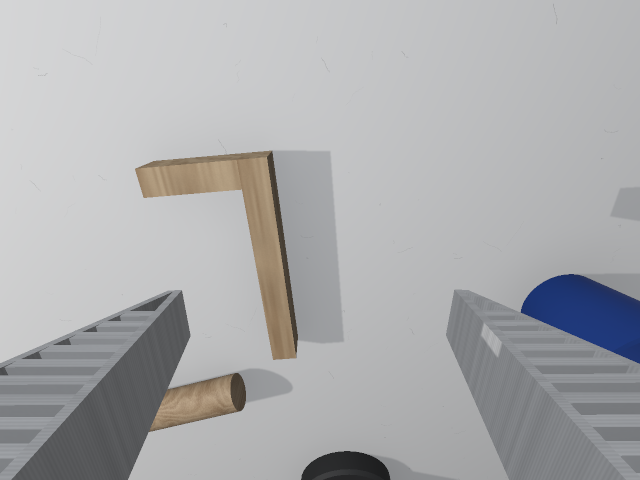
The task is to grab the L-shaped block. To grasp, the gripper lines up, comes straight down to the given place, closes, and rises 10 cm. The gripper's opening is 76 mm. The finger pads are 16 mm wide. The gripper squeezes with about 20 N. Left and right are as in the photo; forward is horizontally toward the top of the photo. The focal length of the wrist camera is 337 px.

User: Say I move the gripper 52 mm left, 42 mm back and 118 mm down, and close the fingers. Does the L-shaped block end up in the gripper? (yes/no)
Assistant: yes

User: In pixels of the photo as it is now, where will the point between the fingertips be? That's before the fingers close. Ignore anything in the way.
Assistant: (239, 258)
